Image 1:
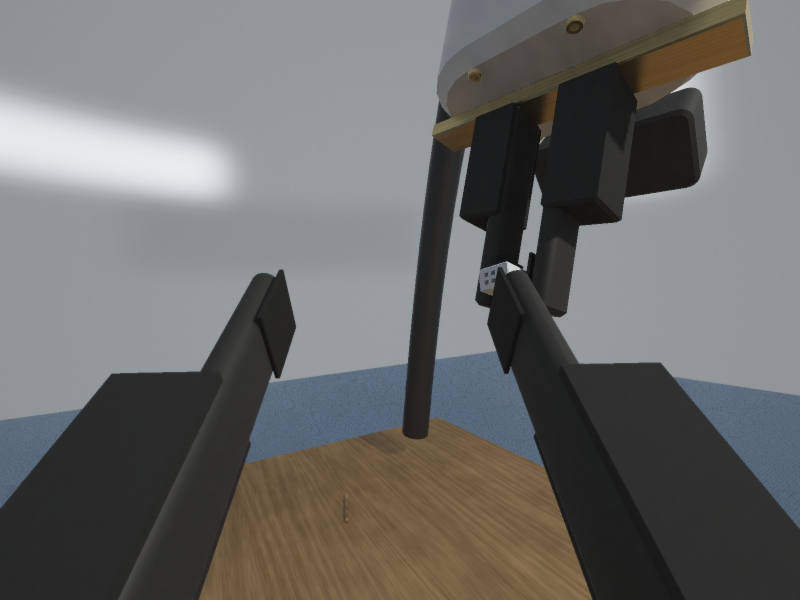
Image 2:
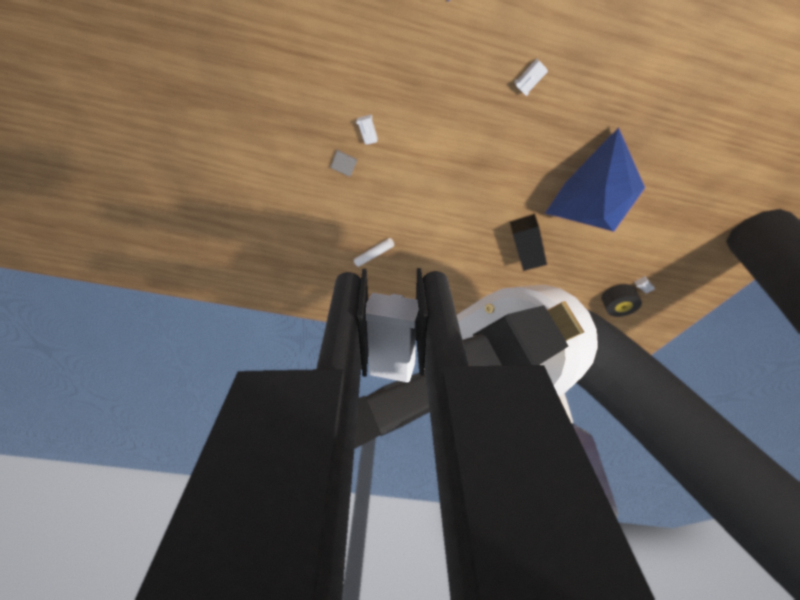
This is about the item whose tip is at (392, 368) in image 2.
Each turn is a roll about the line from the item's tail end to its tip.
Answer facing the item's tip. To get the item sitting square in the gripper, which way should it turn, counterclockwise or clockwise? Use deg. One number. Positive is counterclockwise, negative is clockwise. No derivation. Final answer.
-15

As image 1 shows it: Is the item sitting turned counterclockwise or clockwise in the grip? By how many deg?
15 degrees counterclockwise

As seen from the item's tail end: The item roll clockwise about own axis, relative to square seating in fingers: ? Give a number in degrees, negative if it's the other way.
+15
